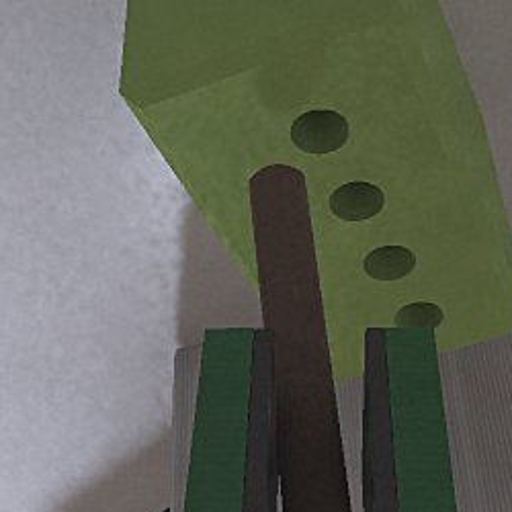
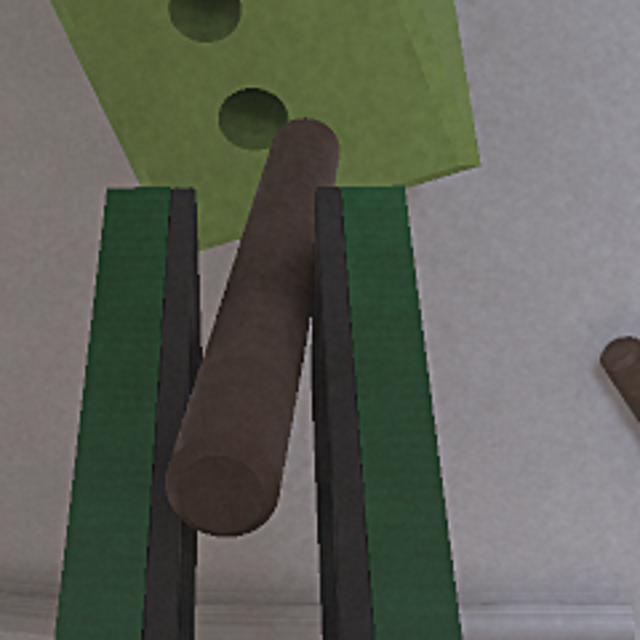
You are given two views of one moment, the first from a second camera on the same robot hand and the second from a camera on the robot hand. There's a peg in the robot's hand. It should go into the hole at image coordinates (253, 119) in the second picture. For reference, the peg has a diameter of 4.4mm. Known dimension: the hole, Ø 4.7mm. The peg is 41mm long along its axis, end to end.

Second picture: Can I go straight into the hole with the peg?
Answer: No. Swing the peg's rear end 4° to the right and 10° away from the viewer, pivoting on its tip. Move the peg 4 mm to the left and 1 mm away from the viewer. Then slide it straight in.
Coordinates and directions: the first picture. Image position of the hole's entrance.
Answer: x=319, y=132
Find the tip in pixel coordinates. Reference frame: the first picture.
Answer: x=276, y=177
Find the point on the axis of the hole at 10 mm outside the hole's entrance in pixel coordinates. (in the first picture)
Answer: x=328, y=222
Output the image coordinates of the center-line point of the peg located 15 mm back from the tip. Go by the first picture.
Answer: x=297, y=350
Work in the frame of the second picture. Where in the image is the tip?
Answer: x=306, y=148
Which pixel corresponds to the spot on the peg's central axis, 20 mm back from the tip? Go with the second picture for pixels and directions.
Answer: x=274, y=274
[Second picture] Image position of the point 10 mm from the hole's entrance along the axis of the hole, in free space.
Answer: x=244, y=197
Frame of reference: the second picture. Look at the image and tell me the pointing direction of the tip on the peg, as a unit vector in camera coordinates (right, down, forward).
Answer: [0.11, -0.28, 0.95]
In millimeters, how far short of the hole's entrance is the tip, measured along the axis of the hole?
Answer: 4 mm
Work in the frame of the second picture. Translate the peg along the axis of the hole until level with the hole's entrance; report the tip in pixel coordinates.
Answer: x=307, y=115
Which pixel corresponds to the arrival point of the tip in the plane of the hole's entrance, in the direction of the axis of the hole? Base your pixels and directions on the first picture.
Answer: x=274, y=138
